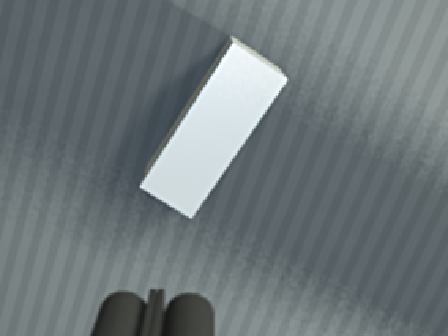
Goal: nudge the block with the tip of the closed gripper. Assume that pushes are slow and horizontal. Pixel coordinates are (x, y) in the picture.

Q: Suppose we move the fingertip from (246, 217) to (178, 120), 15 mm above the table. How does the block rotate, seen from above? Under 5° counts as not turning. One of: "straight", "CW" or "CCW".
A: CW
